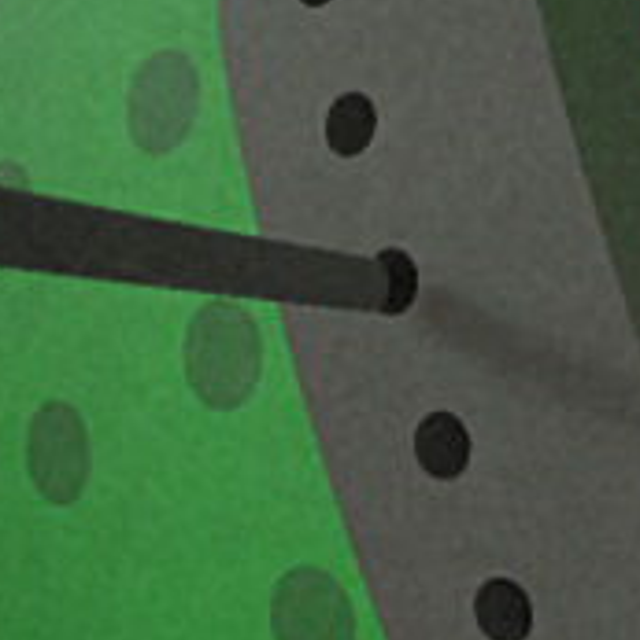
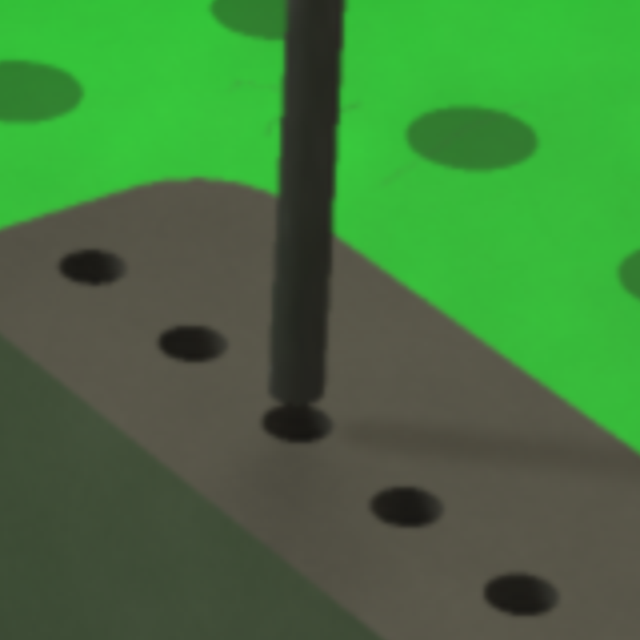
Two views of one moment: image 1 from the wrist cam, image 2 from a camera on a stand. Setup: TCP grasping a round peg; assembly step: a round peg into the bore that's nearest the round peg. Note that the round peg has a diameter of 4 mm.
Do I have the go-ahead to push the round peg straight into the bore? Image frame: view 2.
Yes. It's lined up and straight, so slide it straight in.
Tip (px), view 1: (368, 284)
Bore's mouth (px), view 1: (391, 281)
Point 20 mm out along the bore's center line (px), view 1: (237, 258)
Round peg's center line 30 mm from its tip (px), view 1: (107, 244)
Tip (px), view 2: (296, 393)
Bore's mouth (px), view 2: (297, 423)
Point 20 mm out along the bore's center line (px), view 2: (309, 175)
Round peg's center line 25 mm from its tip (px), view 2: (312, 79)
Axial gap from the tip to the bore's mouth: 3 mm
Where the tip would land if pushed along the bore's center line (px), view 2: (294, 426)
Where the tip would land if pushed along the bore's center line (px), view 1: (387, 287)
